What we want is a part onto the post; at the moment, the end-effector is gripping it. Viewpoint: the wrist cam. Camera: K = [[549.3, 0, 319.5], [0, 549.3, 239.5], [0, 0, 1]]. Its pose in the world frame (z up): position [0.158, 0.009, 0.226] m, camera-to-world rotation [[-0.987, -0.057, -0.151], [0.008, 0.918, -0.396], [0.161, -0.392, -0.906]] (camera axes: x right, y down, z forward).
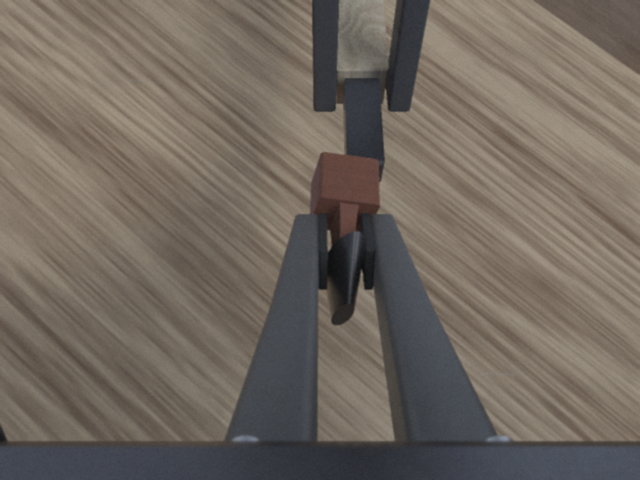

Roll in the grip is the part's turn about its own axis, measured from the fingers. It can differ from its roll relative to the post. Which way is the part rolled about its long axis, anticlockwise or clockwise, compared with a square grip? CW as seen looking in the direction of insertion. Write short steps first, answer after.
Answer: Across its leading end, its midline runs from (315, 168) to (371, 176)
Square in the fingers, that would run from (314, 171) to (372, 172)
So it's rolled about 11° clockwise
Answer: clockwise

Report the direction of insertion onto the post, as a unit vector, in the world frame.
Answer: [-0.02, -1.00, -0.06]

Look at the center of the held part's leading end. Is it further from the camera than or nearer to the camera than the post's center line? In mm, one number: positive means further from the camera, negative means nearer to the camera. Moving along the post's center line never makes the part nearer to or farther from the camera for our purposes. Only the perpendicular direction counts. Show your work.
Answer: Leading end at (343, 172), post at (364, 173)
Gap along the axis ≈ 0.6 mm
Pushed straight on, it lands at (343, 170)
Its miss has a component of 4.1 px nearer to the camera
Scale that way ≈ 1.79 px/mm
Offset = 4.1 / 1.79 = 2.3 mm
Answer: -2.3

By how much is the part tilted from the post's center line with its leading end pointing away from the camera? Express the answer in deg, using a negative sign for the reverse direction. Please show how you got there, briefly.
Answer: Leading end at (343, 172)
30 mm back along its center line: (343, 257)
If it were straight, that would be at (345, 258)
The difference has a component of 1.3 px nearer to the camera
At about 1.48 px/mm, that's 1.3 / 1.48 = 0.9 mm
Its back end leans asin(0.9 / 30) = 2° that way, so its leading end points further from the camera
Answer: 2

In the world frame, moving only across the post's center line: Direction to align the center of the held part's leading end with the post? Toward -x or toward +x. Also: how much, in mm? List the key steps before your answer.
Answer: Move to the right ≈ 6.5 mm, along [-0.97, 0.00, 0.23]
Move further from the camera ≈ 2.3 mm, along [-0.23, 0.07, -0.97]
x: 6.5 × -0.97 + 2.3 × -0.23 = -6.8 mm
Answer: 6.8 mm -x

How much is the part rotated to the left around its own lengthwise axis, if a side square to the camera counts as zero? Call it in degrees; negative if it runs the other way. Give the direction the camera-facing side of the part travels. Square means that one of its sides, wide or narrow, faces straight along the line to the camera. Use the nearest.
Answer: -13

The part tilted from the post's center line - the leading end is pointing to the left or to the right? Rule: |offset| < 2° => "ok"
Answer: ok

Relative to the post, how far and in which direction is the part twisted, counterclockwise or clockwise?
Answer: It's twisted 11° clockwise.

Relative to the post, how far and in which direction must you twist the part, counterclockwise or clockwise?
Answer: Twist it 11° counterclockwise.

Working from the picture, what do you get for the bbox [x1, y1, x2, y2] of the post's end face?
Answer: [348, 164, 381, 182]

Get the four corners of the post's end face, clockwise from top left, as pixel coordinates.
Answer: (349, 164), (381, 164), (378, 182), (348, 182)

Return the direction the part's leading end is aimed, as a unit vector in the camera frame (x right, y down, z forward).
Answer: [0.03, -0.88, 0.48]

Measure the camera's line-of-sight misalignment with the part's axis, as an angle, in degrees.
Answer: 54

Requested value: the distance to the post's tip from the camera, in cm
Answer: 17.7 cm

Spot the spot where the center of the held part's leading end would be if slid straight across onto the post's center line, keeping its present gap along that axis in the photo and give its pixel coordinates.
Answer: (364, 175)
